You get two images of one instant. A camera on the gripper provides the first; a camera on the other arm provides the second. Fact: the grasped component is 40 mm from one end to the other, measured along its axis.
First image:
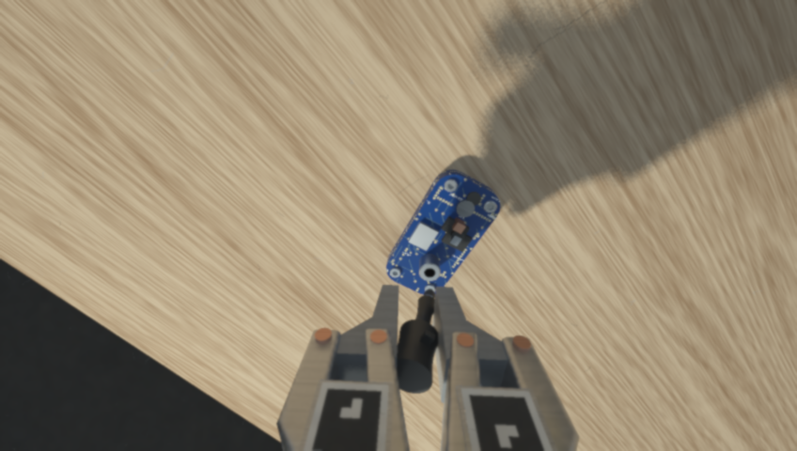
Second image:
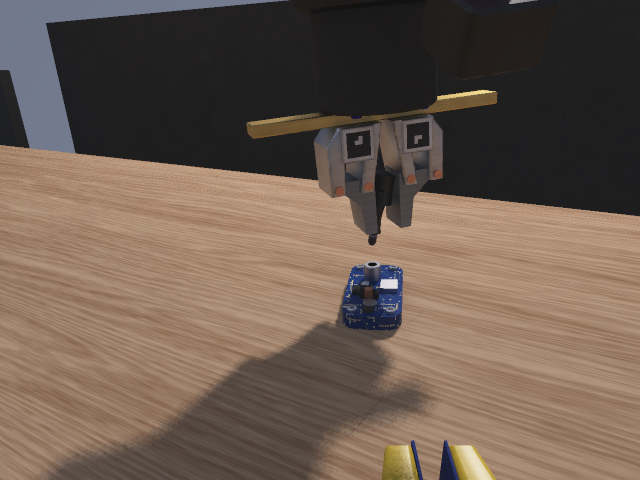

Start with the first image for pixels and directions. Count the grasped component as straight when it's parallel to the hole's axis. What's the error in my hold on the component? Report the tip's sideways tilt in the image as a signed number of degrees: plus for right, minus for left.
10°

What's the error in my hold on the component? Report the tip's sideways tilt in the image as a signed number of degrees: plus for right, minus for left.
10°

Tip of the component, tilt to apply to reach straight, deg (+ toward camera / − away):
2°

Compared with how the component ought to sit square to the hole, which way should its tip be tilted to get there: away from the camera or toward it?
Toward it

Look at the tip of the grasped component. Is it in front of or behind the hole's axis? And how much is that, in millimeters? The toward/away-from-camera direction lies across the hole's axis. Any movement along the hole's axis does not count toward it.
behind, 1.1 mm

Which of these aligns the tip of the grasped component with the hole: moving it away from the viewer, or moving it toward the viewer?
toward
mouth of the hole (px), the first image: (429, 272)
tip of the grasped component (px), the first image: (430, 291)
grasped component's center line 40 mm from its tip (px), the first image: (409, 376)
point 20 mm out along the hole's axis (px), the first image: (431, 303)
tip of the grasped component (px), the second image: (371, 244)
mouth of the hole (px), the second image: (372, 264)
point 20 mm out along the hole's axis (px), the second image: (372, 230)
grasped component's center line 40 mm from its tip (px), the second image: (384, 173)
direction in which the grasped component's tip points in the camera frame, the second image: [-0.13, 0.93, 0.34]
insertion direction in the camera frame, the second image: [0.05, 0.93, 0.37]
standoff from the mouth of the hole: 11.5 mm
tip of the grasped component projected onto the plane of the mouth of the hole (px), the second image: (371, 263)
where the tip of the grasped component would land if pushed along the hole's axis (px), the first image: (429, 275)

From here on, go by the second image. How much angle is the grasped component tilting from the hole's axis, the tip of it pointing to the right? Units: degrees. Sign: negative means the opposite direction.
-10
